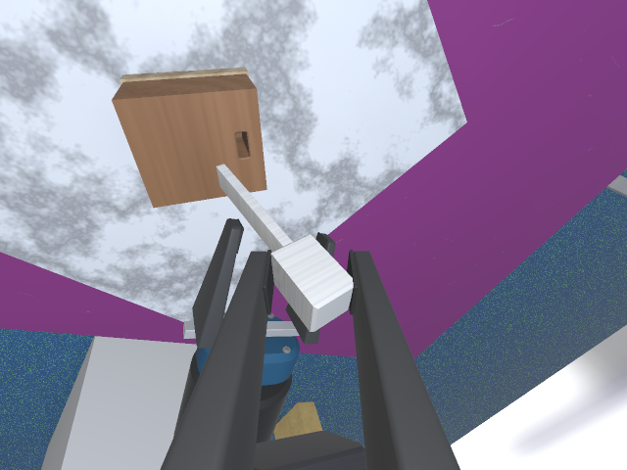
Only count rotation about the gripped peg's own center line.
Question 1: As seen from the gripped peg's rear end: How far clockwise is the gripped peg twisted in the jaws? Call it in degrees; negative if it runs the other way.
4
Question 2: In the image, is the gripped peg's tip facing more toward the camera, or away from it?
Away
